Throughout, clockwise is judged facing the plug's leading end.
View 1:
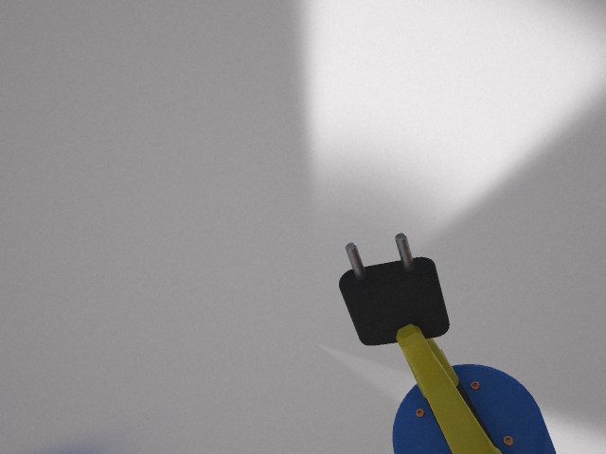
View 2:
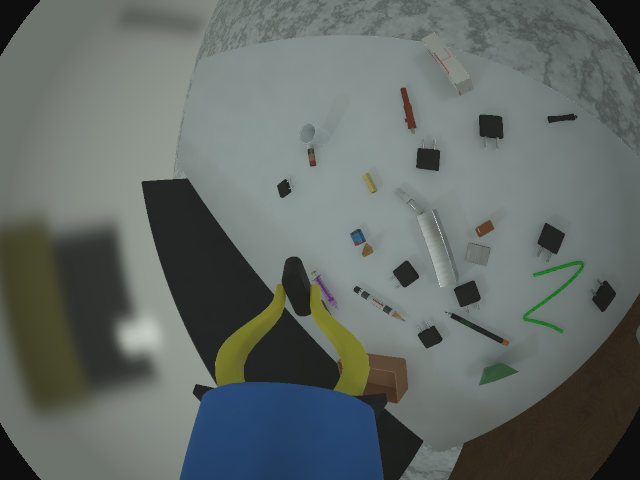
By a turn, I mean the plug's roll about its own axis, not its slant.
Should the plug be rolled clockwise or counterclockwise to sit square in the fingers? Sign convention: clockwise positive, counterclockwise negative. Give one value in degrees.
-18
